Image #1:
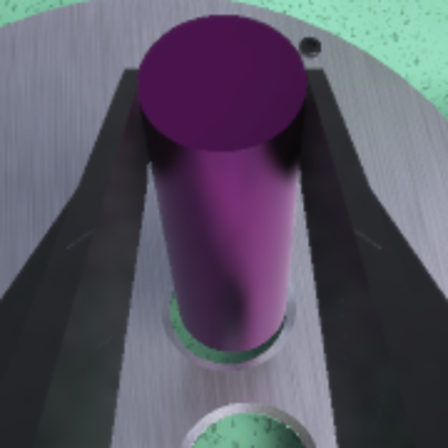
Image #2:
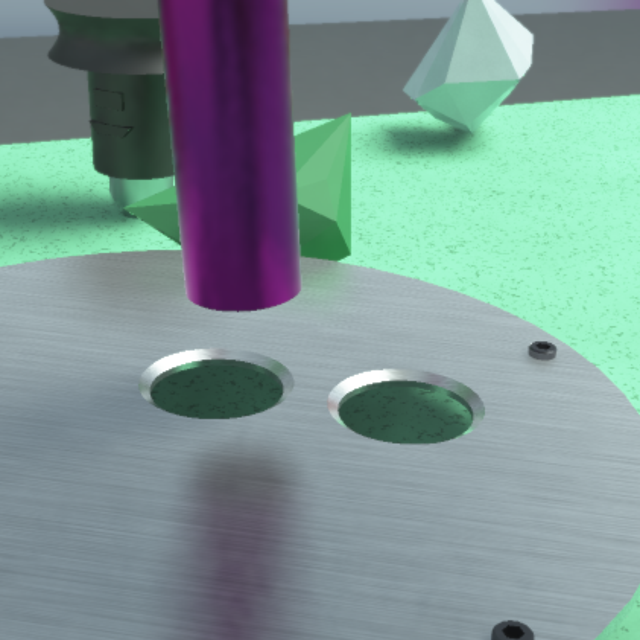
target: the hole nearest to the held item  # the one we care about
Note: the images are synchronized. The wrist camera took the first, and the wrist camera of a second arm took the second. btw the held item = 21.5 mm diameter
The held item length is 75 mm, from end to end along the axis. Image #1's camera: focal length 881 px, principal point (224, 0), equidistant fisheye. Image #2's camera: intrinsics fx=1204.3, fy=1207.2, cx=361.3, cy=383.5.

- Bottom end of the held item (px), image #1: (232, 301)
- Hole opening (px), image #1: (228, 307)
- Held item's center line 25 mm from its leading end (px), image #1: (229, 248)
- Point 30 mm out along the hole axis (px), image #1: (229, 258)
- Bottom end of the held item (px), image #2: (243, 287)
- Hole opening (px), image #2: (216, 381)
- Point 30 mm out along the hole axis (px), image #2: (214, 234)
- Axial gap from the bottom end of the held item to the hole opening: 20.2 mm
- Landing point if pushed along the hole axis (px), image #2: (244, 385)
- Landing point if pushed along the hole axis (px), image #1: (231, 330)
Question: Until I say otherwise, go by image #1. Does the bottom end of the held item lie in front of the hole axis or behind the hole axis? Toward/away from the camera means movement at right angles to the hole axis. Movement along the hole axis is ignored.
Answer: In front
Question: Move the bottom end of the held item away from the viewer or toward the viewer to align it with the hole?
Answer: Away
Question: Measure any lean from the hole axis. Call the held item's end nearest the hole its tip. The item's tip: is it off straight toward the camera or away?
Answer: Toward, by 3°.
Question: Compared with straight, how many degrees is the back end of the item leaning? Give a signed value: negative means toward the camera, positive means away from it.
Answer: +3°
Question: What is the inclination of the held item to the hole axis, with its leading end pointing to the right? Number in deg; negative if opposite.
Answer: 2
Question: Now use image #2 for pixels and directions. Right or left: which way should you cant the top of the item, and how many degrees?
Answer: Right, 4 degrees
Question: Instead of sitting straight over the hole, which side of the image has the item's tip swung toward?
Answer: Right
